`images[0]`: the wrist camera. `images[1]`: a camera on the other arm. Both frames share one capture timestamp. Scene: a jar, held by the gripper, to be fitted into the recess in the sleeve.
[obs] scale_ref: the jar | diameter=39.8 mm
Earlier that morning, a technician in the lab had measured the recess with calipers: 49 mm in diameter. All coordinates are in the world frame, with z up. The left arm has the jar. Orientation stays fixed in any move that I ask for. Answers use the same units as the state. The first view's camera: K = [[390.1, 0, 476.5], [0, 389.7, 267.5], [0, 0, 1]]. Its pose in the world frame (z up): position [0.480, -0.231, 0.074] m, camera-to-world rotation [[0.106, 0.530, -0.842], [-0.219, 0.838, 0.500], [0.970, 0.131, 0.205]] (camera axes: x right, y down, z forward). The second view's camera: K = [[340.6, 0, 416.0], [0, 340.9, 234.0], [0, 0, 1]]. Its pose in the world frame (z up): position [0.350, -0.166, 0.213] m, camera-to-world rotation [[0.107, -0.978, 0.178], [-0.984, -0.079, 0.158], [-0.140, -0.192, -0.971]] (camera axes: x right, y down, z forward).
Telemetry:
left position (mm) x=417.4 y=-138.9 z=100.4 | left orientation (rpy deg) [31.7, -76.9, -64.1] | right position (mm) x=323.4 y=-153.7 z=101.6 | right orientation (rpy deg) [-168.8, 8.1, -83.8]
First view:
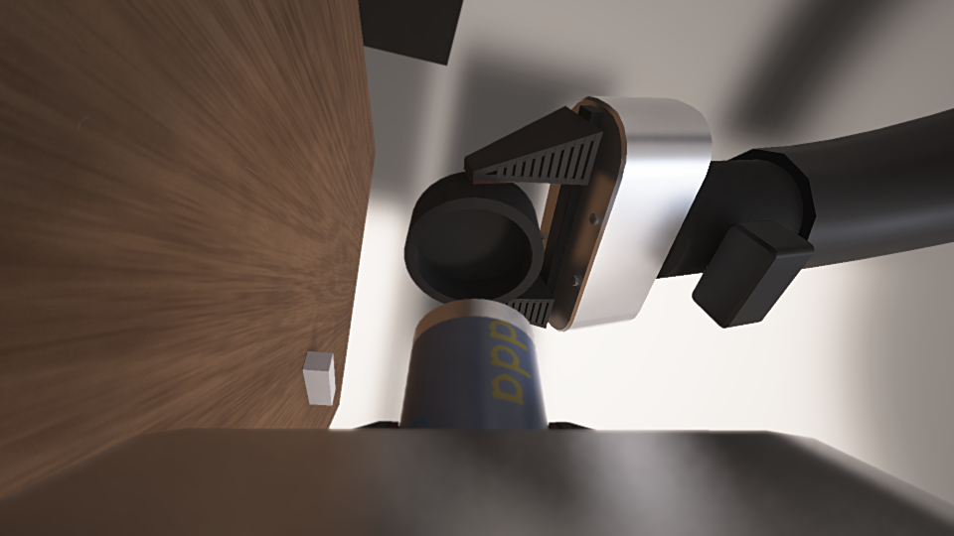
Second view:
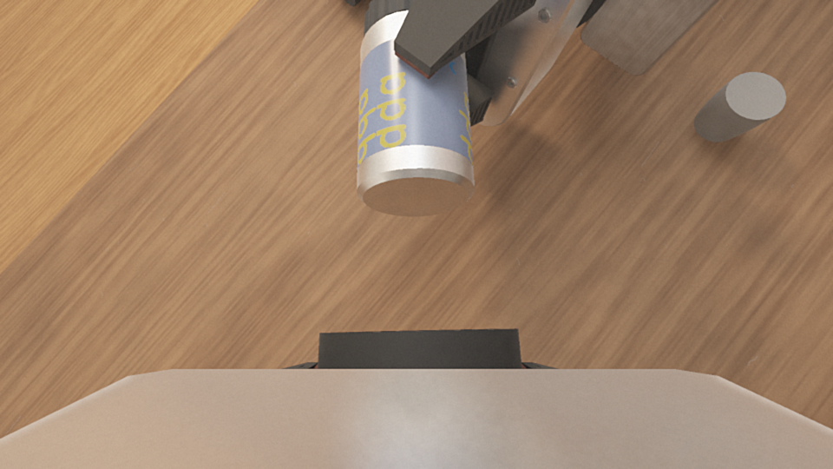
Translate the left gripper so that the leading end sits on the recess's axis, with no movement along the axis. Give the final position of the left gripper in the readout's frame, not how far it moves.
x=417.4 y=-138.9 z=100.4
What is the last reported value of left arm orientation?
[31.7, -76.9, -64.1]
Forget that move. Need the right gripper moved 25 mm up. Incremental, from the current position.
x=0.0 y=0.0 z=25.0
